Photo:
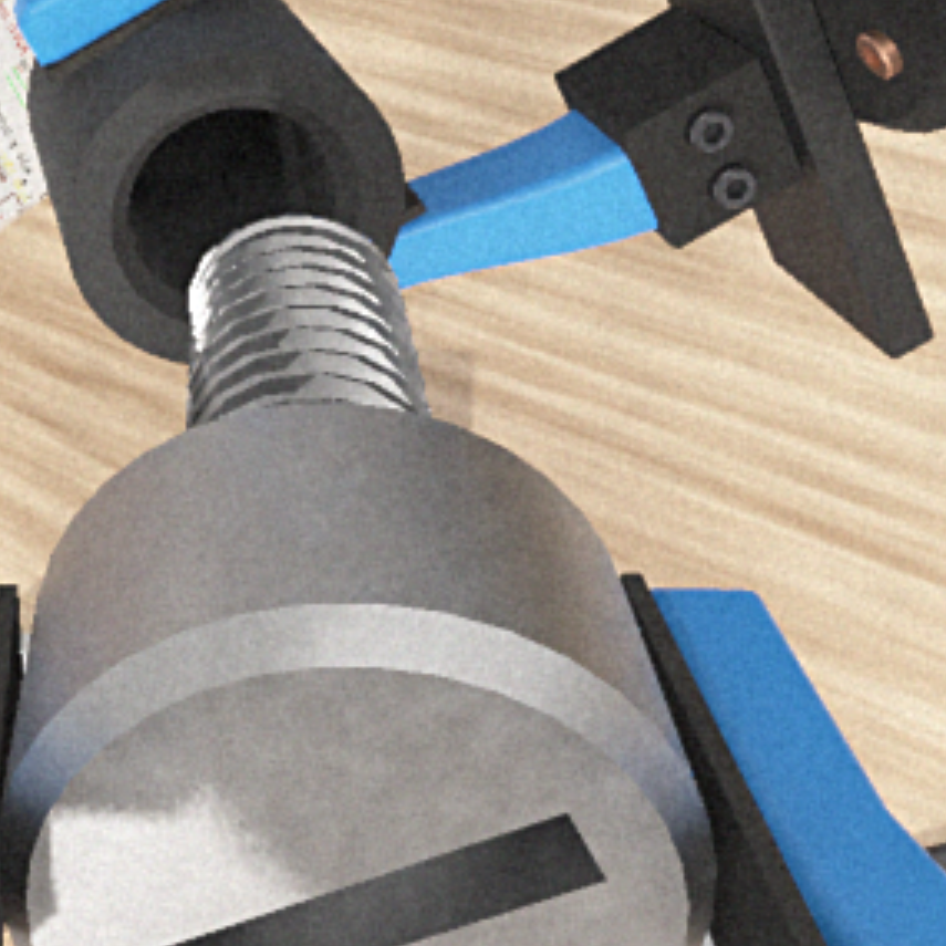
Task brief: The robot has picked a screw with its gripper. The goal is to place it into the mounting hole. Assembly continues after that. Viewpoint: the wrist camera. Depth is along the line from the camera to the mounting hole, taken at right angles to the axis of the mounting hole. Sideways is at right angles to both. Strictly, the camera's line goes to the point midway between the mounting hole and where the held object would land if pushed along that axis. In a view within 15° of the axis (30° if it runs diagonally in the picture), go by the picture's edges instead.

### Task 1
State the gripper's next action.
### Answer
Swing the screw's back end 12.4 degrees right and 6.6 degrees away from the camera, pivoting on its tip. Move the screw 0.7 mm left and 5.3 mm towards the camera. Then push it straight in.
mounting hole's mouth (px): [238, 215]
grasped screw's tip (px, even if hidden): [296, 304]
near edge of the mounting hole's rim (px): [190, 130]
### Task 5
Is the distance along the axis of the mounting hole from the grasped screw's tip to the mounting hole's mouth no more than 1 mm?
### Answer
no
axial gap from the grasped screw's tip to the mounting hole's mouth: 10.0 mm
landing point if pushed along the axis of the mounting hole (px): [267, 252]
